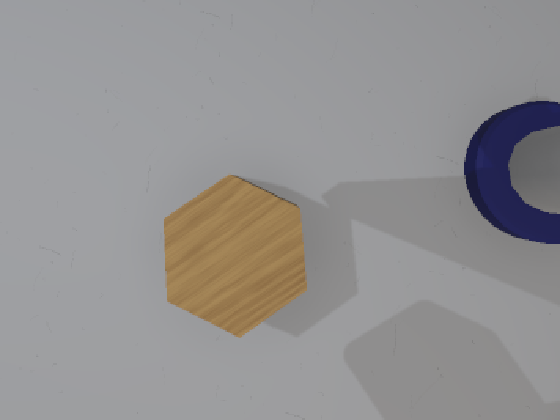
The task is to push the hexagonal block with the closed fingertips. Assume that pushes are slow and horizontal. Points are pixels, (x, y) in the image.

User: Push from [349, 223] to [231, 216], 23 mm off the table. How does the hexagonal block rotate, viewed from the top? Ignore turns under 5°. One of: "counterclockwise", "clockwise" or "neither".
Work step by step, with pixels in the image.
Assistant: In the image, it goes mostly left.
The center of mass is at [237, 248].
The push's line passes above the center of mass.
Pushing left, above the center of mass, turns it counterclockwise.
Answer: counterclockwise
